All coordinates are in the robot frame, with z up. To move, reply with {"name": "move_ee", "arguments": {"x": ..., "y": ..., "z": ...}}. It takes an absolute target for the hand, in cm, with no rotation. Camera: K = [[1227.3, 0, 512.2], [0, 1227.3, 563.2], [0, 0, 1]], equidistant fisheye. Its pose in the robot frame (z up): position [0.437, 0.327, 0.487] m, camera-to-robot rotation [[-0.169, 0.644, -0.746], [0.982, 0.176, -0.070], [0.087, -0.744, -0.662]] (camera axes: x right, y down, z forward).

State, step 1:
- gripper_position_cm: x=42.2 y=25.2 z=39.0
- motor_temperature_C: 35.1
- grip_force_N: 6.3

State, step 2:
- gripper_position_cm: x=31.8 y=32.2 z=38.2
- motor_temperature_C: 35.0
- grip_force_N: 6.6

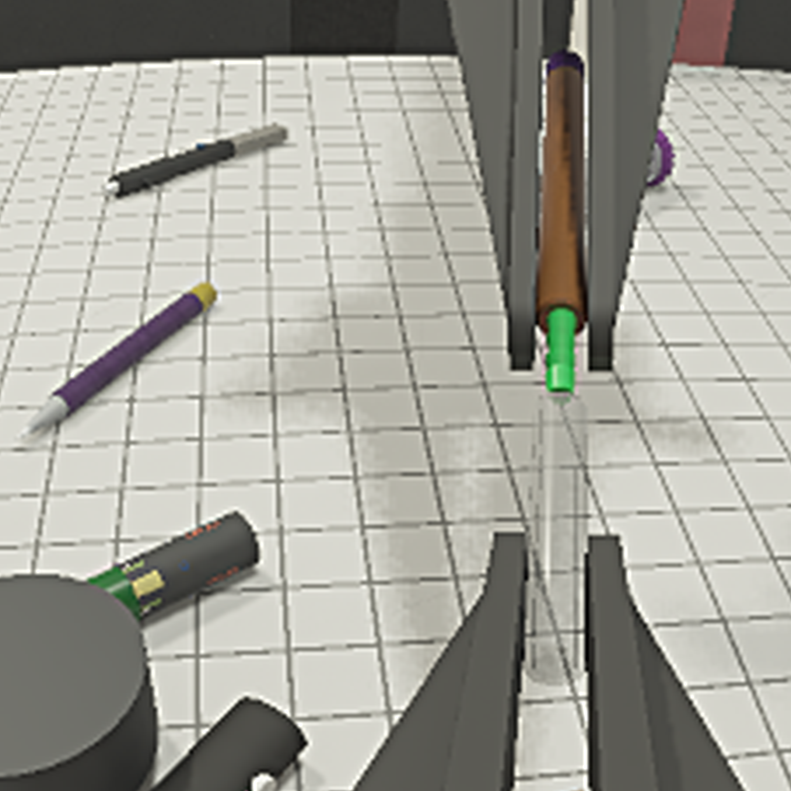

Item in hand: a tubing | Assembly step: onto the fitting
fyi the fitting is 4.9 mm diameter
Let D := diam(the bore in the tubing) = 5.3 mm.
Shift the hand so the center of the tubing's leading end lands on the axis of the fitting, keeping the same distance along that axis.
{"name": "move_ee", "arguments": {"x": 31.8, "y": 32.2, "z": 37.8}}

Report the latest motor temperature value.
35.0 C

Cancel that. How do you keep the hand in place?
{"name": "move_ee", "arguments": {"x": 31.8, "y": 32.2, "z": 38.2}}
